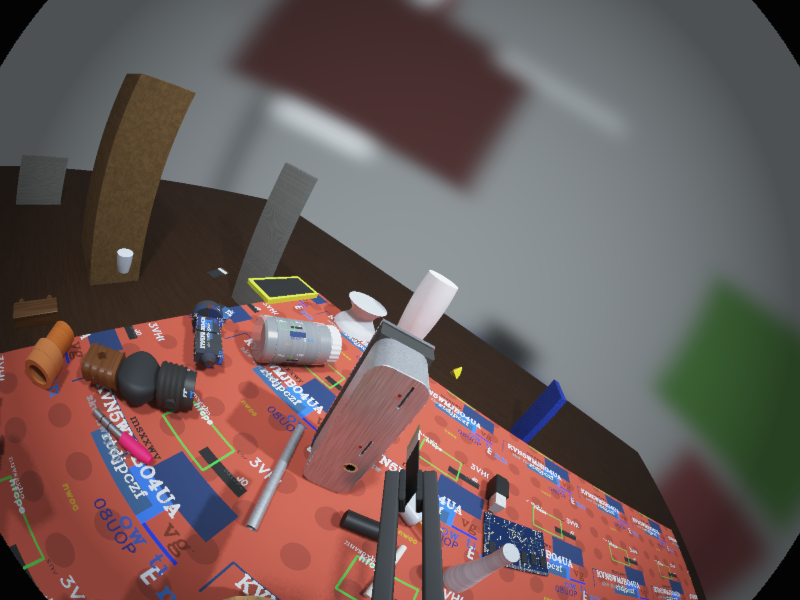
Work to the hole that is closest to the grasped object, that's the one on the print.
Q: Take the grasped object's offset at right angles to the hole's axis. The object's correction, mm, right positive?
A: -4.3 mm
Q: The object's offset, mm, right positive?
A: 4.3 mm
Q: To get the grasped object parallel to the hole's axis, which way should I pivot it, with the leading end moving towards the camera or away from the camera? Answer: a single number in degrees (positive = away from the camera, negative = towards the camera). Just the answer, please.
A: -1
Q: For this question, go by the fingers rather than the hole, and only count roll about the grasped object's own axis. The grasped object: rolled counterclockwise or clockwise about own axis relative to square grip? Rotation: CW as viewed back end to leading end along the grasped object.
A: clockwise
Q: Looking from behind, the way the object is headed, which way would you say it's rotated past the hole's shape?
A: Counterclockwise.
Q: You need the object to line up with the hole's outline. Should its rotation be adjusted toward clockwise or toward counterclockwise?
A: It should be adjusted toward clockwise.
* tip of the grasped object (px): (413,436)
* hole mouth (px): (405,398)
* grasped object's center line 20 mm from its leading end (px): (411,469)
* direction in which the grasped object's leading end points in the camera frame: [0.07, -0.28, 0.96]
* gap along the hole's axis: 30.0 mm
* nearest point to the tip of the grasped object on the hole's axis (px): (404,437)
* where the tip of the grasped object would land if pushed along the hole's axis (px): (413,397)
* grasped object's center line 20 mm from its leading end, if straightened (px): (413,469)
